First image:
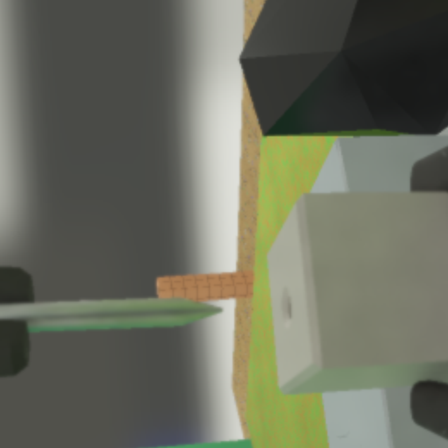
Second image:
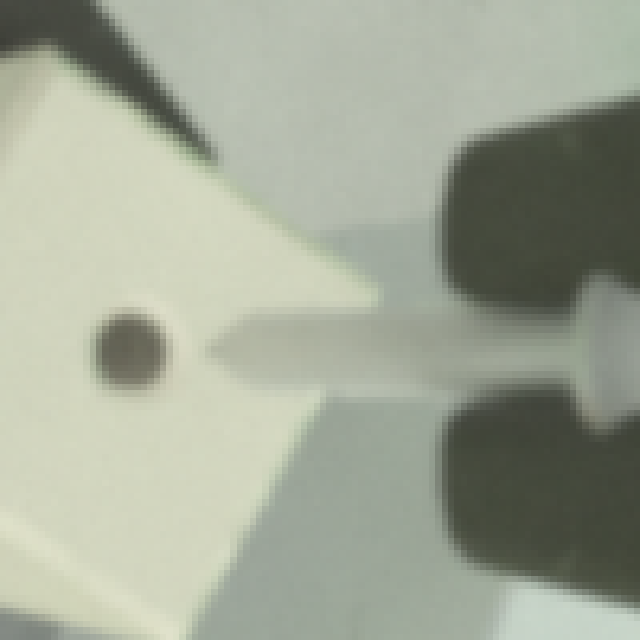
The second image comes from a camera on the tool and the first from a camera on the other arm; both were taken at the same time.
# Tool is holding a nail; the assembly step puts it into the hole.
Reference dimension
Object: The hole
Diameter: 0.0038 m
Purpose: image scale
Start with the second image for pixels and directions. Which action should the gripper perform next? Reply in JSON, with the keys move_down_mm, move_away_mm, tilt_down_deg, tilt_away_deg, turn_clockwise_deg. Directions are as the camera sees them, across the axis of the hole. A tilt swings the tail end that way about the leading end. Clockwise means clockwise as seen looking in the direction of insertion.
{"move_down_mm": 0.0, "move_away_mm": 0.0, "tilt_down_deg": 0, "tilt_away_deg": 0, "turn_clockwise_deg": 0}
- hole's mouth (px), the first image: (286, 307)
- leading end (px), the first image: (222, 309)
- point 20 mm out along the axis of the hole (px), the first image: (124, 313)
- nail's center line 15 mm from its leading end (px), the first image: (99, 314)
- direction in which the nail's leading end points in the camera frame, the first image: [0.99, -0.04, 0.09]
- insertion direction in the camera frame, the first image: [0.99, -0.04, 0.09]
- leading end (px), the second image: (210, 350)
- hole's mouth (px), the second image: (138, 350)
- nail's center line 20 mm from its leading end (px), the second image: (437, 351)
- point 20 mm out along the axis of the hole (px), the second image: (338, 351)
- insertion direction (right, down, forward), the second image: [-0.25, -0.03, 0.97]
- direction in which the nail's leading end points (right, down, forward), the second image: [-0.25, -0.03, 0.97]
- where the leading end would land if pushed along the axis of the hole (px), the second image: (138, 350)
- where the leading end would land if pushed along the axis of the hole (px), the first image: (286, 307)
